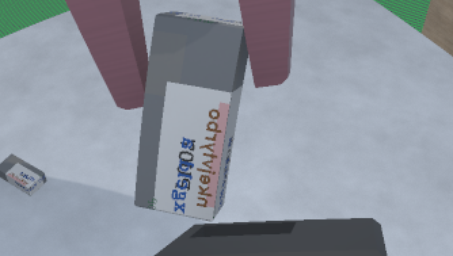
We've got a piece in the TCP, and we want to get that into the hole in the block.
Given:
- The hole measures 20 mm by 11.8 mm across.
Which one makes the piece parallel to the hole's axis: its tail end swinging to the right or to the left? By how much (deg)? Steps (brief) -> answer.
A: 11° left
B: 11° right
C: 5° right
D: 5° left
Leading end at (179, 206)
30 mm back along its center line: (196, 76)
If it were straight, that would be at (171, 74)
The difference has a component of 25.8 px to the right
At about 4.61 px/mm, that's 25.8 / 4.61 = 5.6 mm
Its tail end leans asin(5.6 / 30) = 11° that way, so its leading end points to the left
Final answer: A
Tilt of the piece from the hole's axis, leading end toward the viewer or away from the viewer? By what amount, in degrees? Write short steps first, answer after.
If it were straight, the piece would be seen about 82° from end-on
It's seen about 67° from end-on
Its tail end leans 82 - 67 = 15° toward the viewer, so its leading end points away from the viewer
Final answer: away, 15°
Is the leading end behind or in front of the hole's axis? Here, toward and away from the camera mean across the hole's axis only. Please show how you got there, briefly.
Leading end at (179, 206), hole at (244, 229)
Gap along the axis ≈ 3.2 mm
Pushed straight in, it lands at (180, 220)
Its miss has a component of 14.9 px away from the viewer
Scale that way ≈ 0.83 px/mm
Offset = 14.9 / 0.83 = 18.0 mm
Final answer: behind
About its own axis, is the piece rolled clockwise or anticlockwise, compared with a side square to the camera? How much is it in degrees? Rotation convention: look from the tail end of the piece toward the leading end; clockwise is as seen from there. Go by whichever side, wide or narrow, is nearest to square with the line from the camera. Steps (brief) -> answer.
Across its leading end, its midline runs from (144, 199) to (216, 213)
Square to the camera, that would run from (141, 203) to (217, 209)
So it's rolled about 16° clockwise
Final answer: clockwise, 16°
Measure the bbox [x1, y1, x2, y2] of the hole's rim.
[188, 221, 296, 237]
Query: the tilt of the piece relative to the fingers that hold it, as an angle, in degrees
19°
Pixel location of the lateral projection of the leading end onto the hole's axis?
(243, 213)
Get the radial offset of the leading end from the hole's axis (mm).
22.5 mm
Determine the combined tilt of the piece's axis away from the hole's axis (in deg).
18°
